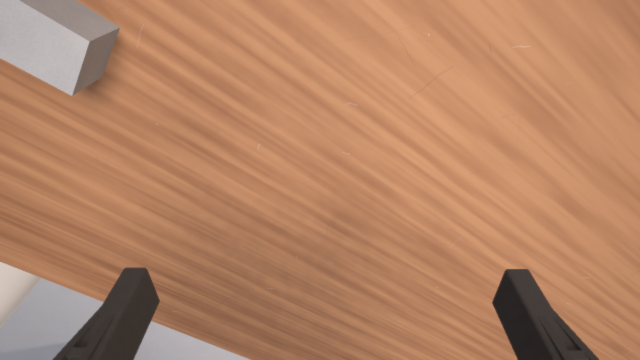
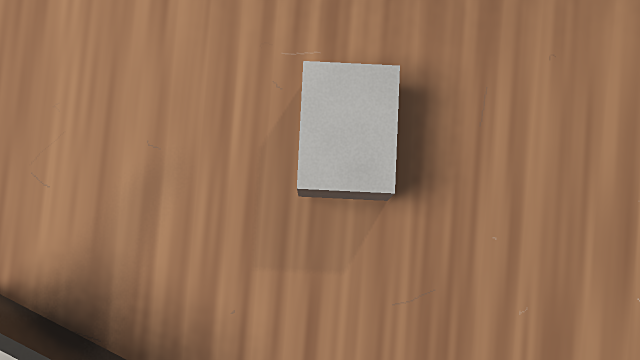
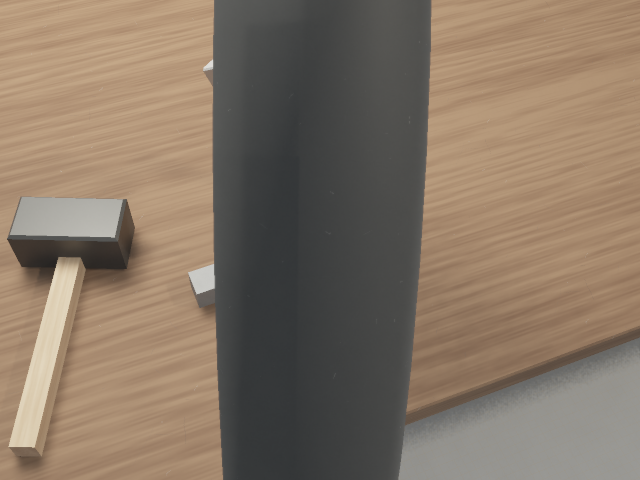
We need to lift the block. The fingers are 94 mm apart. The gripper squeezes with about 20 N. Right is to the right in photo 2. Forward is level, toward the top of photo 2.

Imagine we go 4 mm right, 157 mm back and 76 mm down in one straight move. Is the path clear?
Yes
